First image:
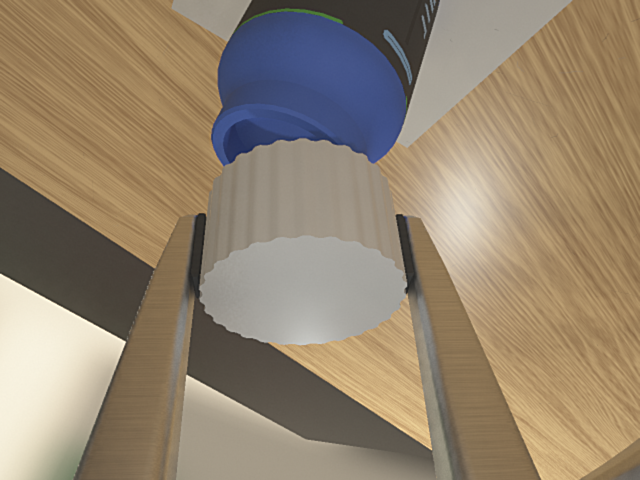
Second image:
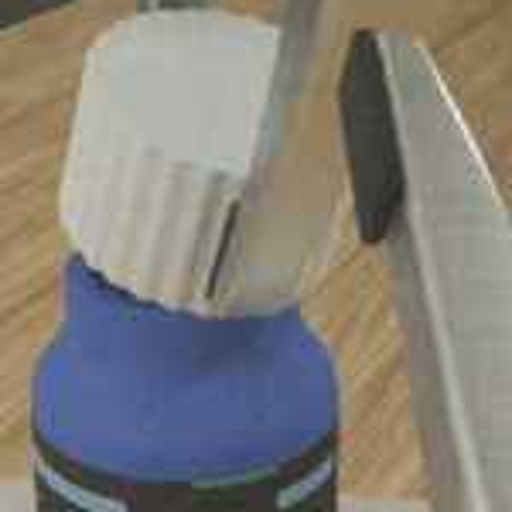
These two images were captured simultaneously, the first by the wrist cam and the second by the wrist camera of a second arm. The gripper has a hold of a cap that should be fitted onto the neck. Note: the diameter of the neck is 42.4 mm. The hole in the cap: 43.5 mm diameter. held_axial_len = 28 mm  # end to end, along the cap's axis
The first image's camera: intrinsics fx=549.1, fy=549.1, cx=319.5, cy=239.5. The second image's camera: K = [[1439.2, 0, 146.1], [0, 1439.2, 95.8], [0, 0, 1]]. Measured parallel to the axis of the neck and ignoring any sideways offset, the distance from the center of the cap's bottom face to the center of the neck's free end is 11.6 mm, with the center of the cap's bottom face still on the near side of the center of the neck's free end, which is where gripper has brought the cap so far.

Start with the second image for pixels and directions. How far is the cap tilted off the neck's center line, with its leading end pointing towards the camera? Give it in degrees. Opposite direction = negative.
-16

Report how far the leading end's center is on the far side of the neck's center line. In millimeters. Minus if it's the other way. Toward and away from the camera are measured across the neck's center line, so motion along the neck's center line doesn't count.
-8.5

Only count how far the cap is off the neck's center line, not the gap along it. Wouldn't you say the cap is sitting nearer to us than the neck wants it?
Yes
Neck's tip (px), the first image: (283, 164)
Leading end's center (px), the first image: (300, 206)
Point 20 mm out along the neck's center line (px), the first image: (257, 223)
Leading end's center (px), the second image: (195, 220)
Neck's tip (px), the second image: (181, 263)
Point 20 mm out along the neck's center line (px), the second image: (179, 158)
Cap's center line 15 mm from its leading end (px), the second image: (214, 150)
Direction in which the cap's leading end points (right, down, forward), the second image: [-0.19, 0.82, 0.55]
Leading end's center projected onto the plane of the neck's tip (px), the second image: (196, 283)
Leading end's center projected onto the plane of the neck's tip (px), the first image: (314, 172)

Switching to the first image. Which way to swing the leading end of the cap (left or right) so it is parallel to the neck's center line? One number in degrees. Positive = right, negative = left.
17

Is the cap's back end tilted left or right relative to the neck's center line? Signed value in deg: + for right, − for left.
17

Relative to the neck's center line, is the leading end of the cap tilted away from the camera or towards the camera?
Away

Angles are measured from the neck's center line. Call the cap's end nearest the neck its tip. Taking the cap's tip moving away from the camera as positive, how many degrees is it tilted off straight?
12°
